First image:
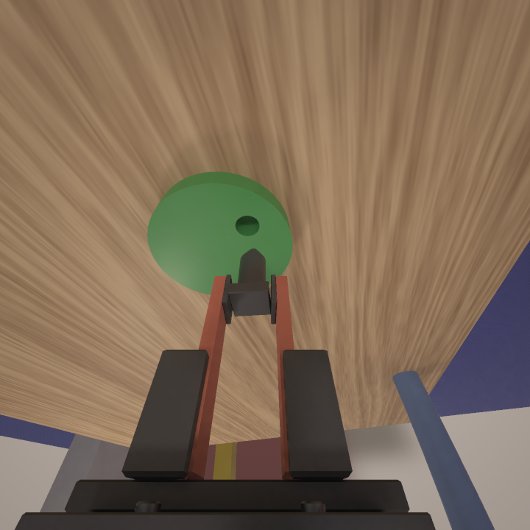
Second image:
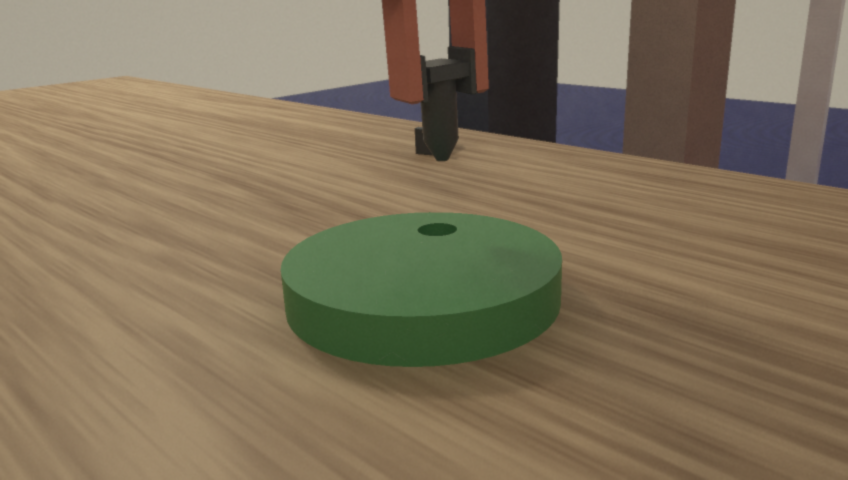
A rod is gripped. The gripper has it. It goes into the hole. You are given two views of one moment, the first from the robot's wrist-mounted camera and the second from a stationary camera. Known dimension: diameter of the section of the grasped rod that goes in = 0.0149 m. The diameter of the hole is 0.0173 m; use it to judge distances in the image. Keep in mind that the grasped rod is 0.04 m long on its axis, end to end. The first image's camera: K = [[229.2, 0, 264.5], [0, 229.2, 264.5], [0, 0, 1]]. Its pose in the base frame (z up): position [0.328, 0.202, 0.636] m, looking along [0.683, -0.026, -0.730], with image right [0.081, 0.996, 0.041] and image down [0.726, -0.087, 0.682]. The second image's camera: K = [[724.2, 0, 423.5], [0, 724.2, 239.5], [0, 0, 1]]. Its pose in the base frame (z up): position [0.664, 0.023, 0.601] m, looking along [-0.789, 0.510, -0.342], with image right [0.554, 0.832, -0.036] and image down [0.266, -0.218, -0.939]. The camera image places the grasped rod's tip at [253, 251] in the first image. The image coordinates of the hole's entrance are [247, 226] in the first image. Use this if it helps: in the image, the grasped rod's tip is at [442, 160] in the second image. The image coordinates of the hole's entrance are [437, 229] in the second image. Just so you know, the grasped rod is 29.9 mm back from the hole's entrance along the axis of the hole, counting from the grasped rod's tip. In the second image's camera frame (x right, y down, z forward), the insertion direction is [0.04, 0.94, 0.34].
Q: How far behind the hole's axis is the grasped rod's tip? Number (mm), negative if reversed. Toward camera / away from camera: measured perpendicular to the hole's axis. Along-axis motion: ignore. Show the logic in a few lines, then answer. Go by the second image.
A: The second image: tip at [442, 160], hole at [437, 229]
The first image: tip at [253, 251], hole at [247, 226]
Let g be the gap along the axis, d the offset away from the second image's camera, and s the offset to the right in the second image
s ≈ 3.1 mm
In the second image it looks 29.2 mm out along the axis: 0.94 g + 0.33 d = 29.2
In the first image it looks 15.2 mm out along the axis: 0.55 g - 0.75 d + 0.36 s = 15.2
Solving: g = 29.9 mm, d = 3.2 mm
=> 3.2
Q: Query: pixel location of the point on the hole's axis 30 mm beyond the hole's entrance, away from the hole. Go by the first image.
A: [246, 253]
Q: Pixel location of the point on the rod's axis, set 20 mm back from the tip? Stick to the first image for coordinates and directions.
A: [252, 274]
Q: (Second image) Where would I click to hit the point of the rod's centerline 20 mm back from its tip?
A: [439, 113]
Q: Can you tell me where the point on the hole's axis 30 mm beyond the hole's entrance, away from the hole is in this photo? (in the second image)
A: [435, 161]
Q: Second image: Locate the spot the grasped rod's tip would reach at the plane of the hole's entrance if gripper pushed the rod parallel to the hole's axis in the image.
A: [444, 226]
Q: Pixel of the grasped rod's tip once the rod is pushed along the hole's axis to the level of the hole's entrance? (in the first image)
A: [253, 224]
